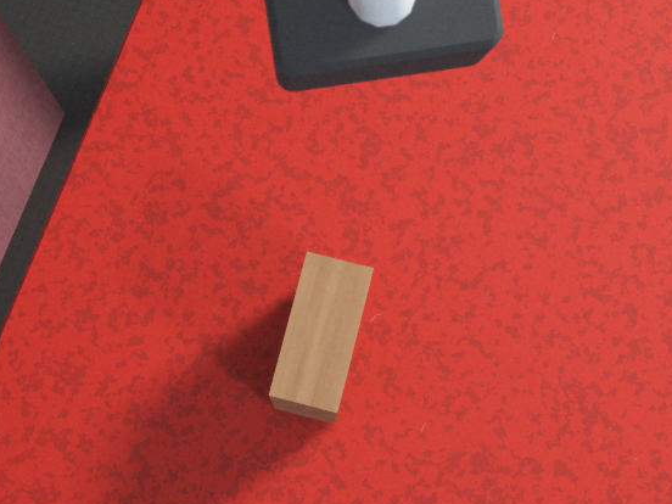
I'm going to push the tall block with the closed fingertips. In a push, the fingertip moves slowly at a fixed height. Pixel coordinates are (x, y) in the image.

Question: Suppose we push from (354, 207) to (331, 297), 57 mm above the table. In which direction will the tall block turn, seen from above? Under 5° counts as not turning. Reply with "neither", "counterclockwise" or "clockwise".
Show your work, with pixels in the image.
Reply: In the image, it goes mostly down.
The center of mass is at (321, 342). Projected to the push's height, it's at (321, 333).
The push's line passes through the center of mass.
Pushing down, through the center of mass, slides it with almost no turn.
Answer: neither
